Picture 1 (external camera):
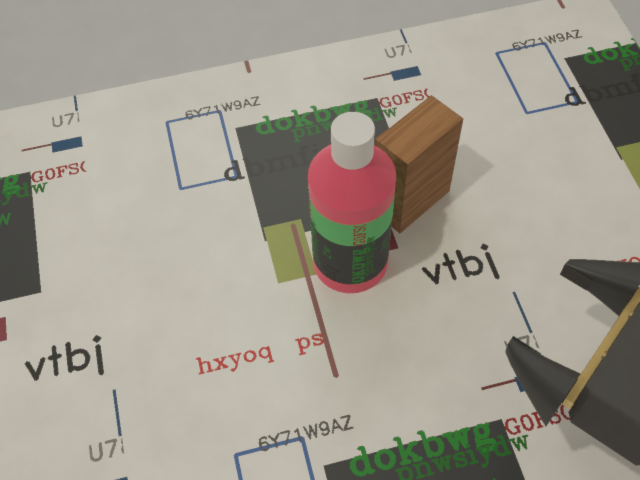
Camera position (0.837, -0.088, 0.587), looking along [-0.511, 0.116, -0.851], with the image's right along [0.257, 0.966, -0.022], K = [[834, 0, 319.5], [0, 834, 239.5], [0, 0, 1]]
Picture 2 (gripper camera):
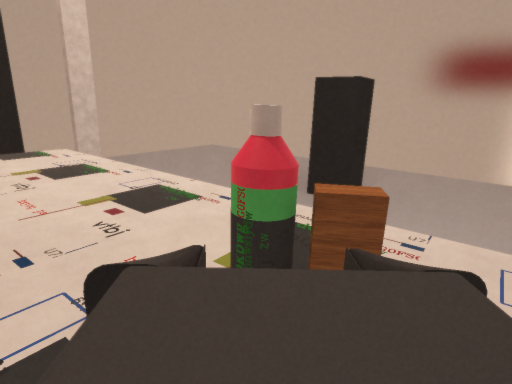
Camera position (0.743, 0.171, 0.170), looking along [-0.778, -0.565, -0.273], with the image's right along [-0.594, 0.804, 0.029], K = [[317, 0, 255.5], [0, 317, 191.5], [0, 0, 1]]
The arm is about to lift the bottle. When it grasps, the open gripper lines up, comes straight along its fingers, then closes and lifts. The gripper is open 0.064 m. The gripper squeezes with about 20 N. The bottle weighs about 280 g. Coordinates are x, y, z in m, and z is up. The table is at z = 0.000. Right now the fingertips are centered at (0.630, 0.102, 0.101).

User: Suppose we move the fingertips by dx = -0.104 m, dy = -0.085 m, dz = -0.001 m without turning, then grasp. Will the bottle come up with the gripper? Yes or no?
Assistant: No

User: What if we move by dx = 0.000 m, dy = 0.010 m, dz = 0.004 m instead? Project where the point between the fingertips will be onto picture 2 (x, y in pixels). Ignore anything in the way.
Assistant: (294, 258)

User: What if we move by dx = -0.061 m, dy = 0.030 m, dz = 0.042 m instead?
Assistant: (391, 161)

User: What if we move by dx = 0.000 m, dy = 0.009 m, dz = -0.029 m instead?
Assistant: (289, 320)

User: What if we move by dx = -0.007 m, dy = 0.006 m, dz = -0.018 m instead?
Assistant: (291, 291)
